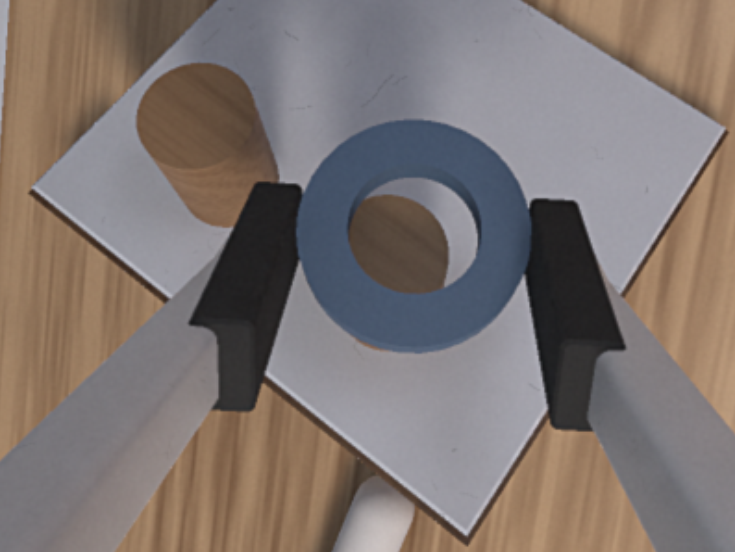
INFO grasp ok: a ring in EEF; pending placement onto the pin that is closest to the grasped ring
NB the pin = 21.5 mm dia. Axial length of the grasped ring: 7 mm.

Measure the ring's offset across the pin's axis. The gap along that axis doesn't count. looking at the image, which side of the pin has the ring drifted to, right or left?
right
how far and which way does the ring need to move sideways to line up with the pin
4.5 mm left
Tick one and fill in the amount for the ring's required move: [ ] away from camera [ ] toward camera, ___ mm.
Toward camera, 2.7 mm
